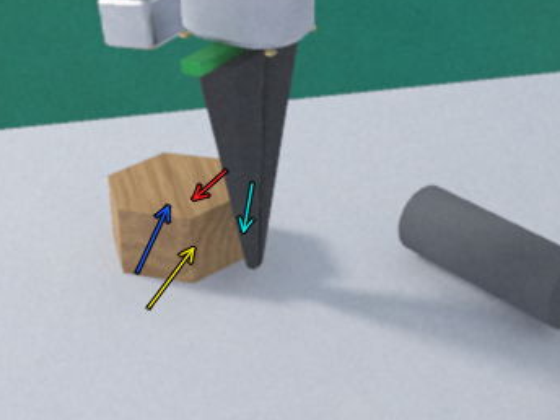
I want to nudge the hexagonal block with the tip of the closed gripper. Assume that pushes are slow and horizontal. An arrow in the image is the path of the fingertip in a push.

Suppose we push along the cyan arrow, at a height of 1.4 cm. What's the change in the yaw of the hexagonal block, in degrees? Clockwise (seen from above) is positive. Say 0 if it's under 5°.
13
